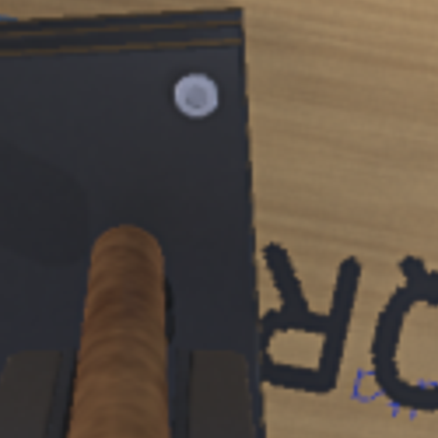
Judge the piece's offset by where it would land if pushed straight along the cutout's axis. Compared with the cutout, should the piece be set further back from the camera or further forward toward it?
Further back
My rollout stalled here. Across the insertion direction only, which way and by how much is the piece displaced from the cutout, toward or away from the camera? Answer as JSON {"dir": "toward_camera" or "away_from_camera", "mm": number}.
{"dir": "toward_camera", "mm": 7}
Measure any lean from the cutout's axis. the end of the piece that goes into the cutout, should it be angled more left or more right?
right
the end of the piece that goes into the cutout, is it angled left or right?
left
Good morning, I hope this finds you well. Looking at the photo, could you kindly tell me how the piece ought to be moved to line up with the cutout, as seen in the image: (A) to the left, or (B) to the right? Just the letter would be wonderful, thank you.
B
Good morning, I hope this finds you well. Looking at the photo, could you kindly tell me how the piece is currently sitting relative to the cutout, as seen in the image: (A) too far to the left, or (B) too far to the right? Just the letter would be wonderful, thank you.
A
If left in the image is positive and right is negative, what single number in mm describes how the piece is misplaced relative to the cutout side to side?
+2 mm
